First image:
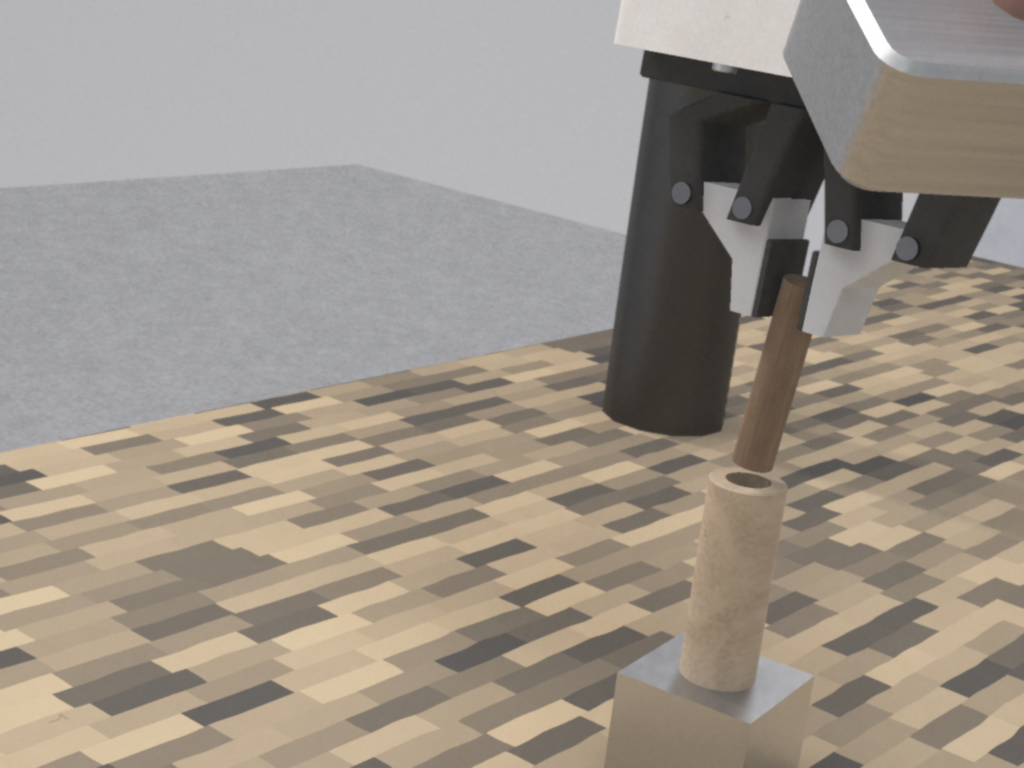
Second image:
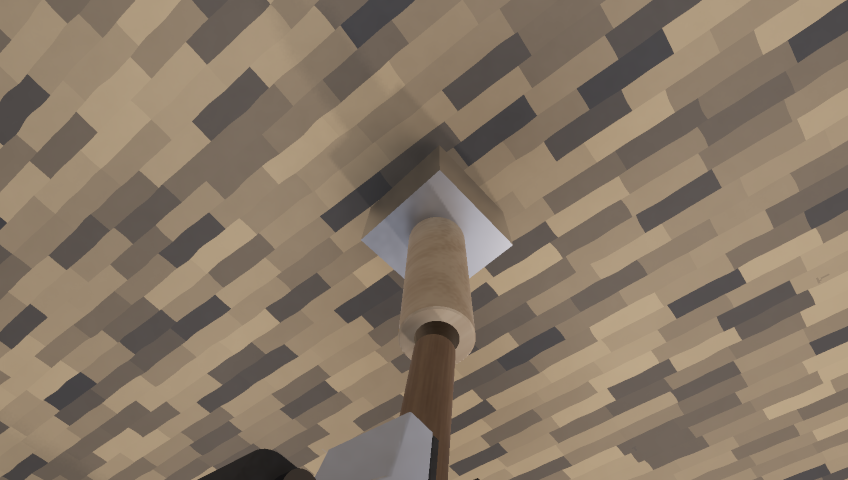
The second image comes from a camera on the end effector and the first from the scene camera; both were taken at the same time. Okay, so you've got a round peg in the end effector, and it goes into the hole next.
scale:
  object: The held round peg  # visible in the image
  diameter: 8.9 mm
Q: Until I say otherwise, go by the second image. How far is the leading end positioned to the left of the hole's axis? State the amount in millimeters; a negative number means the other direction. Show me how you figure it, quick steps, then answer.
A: Leading end at (434, 352), hole at (436, 339)
Gap along the axis ≈ 3.7 mm
Pushed straight in, it lands at (434, 341)
Its miss has a component of 2.3 px left
Scale that way ≈ 4.61 px/mm
Offset = 2.3 / 4.61 = 0.5 mm
So: 0.5
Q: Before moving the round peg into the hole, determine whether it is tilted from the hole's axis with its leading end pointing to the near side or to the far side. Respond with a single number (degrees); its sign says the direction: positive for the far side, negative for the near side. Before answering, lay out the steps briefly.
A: If it were straight, the round peg would be seen about 40° from end-on
It's seen about 34° from end-on
Its rear end leans 40 - 34 = 6° to the near side, so its leading end points to the far side
So: 6
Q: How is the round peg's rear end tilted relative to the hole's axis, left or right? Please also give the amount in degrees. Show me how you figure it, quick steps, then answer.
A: Leading end at (434, 352)
20 mm back along its center line: (425, 418)
If it were straight, that would be at (433, 428)
The difference has a component of 8.4 px left
At about 5.79 px/mm, that's 8.4 / 5.79 = 1.5 mm
Its rear end leans asin(1.5 / 20) = 4° that way, so its leading end points right
So: Left, 4 deg
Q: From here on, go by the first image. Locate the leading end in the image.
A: (752, 463)
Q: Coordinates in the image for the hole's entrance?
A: (748, 480)
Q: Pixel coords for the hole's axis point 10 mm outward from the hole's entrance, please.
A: (755, 435)
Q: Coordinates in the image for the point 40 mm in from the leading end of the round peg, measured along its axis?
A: (803, 288)
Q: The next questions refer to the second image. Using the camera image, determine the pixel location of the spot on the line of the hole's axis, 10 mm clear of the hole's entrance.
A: (436, 371)
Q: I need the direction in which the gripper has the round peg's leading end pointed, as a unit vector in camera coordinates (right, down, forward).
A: [0.10, -0.35, 0.93]
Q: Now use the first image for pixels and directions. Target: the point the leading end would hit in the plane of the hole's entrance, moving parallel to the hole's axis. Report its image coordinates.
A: (749, 479)
